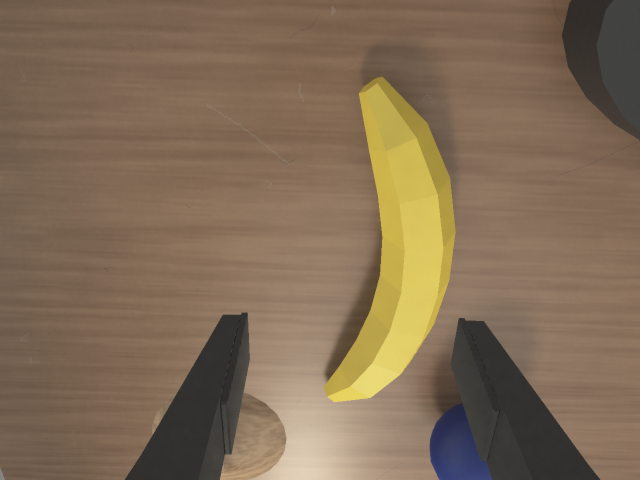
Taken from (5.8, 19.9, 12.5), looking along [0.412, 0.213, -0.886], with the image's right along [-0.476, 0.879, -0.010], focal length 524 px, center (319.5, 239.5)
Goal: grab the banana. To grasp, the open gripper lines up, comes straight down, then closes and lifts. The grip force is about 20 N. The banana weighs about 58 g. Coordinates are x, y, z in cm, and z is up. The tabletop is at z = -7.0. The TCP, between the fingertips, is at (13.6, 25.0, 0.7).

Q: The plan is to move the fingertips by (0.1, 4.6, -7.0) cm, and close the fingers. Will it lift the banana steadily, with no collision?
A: Yes

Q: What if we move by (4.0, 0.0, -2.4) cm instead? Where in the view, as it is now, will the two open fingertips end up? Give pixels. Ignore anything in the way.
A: (210, 373) and (374, 377)

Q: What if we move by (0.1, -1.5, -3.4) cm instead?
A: (220, 258) and (393, 263)
